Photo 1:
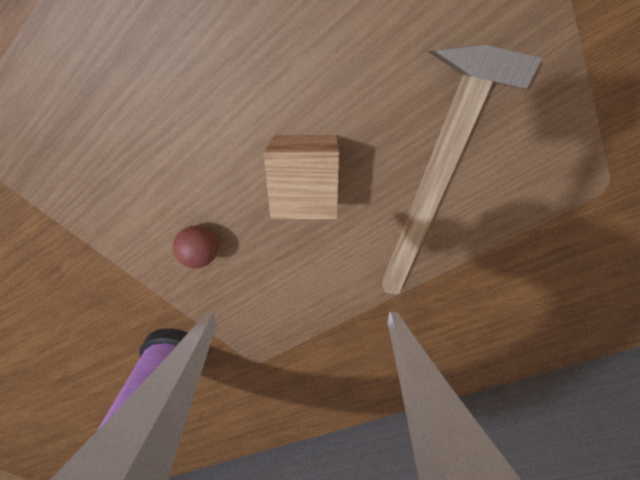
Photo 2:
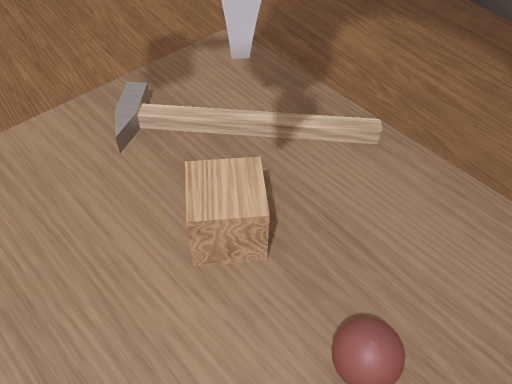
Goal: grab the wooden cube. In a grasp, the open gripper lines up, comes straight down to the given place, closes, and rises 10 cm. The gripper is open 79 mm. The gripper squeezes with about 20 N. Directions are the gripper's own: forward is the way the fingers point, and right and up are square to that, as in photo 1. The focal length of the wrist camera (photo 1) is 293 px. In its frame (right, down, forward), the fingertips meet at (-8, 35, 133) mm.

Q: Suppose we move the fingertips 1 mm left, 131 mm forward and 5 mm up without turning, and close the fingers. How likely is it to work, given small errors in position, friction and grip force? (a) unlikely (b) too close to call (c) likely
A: b
